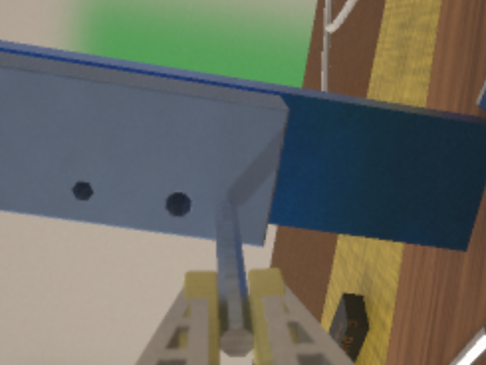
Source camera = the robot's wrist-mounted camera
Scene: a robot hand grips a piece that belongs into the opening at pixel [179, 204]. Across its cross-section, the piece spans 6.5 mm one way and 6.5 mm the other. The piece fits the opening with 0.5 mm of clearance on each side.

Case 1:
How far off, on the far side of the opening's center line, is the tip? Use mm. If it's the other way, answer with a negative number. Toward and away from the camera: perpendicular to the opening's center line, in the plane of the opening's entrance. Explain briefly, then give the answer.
Tip at (226, 211), opening at (179, 204)
Gap along the axis ≈ 2.3 mm
Pushed straight in, it lands at (225, 208)
Its miss has a component of 2.9 px farther from the camera
Scale that way ≈ 3.16 px/mm
Offset = 2.9 / 3.16 = 0.9 mm
Answer: 0.9
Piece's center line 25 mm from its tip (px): (228, 240)
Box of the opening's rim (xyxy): [166, 192, 191, 216]
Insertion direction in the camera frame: [-0.04, -0.32, 0.95]
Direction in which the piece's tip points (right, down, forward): [-0.04, -0.32, 0.95]
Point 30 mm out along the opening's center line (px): (174, 239)
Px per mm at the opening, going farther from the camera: 3.2
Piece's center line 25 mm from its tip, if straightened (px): (228, 240)
